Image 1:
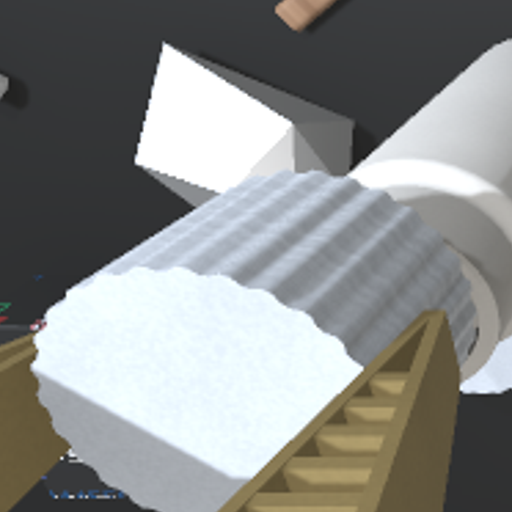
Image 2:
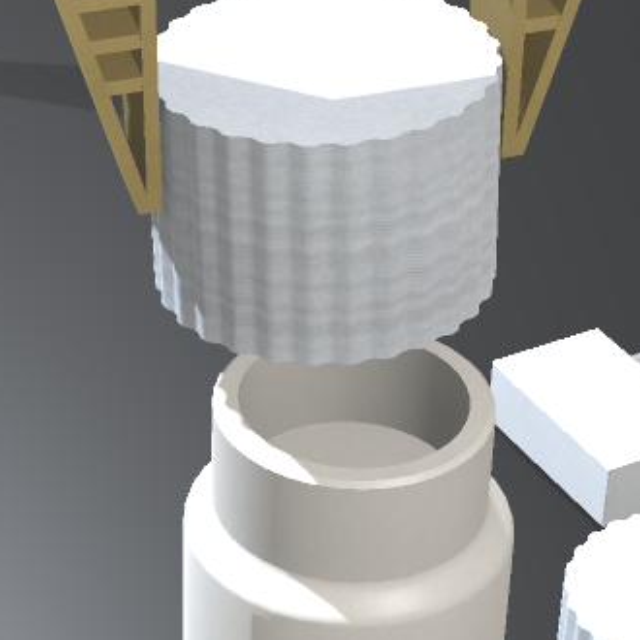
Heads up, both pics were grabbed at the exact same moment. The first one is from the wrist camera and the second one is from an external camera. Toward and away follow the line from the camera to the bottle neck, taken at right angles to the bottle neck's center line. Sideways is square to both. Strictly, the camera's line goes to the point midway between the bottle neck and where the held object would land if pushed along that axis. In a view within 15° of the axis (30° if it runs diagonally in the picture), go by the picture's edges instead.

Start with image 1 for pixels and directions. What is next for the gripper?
Swing the gripped cap's back end 3° right, pivoting on its leading end. Shift the gripped cap 8.1 mm right and 7.1 mm to the far side. Then slide it straight on.

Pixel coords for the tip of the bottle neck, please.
(393, 314)

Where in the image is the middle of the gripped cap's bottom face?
(337, 296)

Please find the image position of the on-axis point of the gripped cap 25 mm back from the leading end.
(237, 395)

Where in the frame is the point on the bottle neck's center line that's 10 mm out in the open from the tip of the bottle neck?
(367, 347)

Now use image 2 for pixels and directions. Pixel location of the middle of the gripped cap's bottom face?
(324, 269)

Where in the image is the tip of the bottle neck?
(353, 397)

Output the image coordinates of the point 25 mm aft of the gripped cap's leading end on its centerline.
(321, 89)

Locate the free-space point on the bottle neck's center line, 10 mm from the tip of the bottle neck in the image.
(356, 330)

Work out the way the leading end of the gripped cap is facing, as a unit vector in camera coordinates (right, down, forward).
[0.07, 0.83, 0.55]

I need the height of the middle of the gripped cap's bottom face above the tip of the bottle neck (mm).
11.9 mm

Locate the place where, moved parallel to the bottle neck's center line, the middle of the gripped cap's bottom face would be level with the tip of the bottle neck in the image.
(321, 349)

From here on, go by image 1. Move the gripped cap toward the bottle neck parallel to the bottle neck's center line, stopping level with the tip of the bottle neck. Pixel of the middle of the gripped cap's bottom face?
(370, 258)
